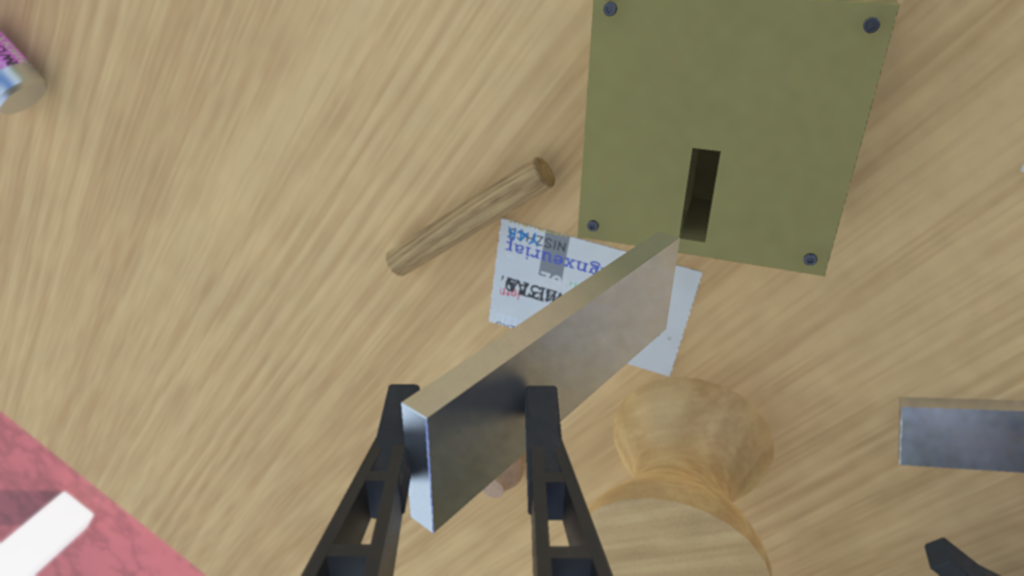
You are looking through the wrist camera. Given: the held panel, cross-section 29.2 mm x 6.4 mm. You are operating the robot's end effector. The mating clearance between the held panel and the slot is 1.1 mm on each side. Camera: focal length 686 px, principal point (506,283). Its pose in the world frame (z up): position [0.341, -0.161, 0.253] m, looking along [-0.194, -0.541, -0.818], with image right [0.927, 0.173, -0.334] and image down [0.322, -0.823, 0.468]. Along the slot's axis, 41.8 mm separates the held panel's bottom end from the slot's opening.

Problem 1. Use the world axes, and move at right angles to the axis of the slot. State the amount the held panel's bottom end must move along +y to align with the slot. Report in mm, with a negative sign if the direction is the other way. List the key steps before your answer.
Move right ≈ 2.9 mm, along [1.00, 0.05, 0.00]
Move to the far side ≈ -10.2 mm, along [0.05, -1.00, 0.00]
y: 2.9 × 0.05 + -10.2 × -1.0 = 10.3 mm
So: 10.3
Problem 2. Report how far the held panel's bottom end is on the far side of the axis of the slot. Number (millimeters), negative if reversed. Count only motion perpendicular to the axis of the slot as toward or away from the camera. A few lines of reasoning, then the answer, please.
Tip at (662,281), slot at (698,196)
Gap along the axis ≈ 41.8 mm
Pushed straight in, it lands at (681,222)
Its miss has a component of 29.2 px to the far side
Scale that way ≈ 2.88 px/mm
Offset = 29.2 / 2.88 = 10.1 mm
So: 10.1
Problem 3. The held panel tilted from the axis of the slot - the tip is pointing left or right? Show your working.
Tip at (662,281)
50 mm back along its center line: (557,362)
If it were straight, that would be at (629,386)
The difference has a component of 76.3 px left
At about 4.49 px/mm, that's 76.3 / 4.49 = 17.0 mm
Its tail end leans asin(17.0 / 50) = 20° that way, so its tip points right
So: right
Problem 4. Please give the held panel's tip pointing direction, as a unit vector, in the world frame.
[0.34, 0.06, -0.94]
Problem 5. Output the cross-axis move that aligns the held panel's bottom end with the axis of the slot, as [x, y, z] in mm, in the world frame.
[2.4, 10.3, 0.0]
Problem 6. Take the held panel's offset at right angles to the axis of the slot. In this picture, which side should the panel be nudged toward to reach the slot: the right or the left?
It should be nudged toward the right.
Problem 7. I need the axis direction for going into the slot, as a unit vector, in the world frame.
[0.00, 0.00, -1.00]
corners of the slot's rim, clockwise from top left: (692,147), (721,151), (705,242), (678,238)
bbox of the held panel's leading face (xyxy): [646, 230, 680, 328]
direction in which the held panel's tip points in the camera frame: [0.64, -0.38, 0.67]
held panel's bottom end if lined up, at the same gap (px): (682,252)
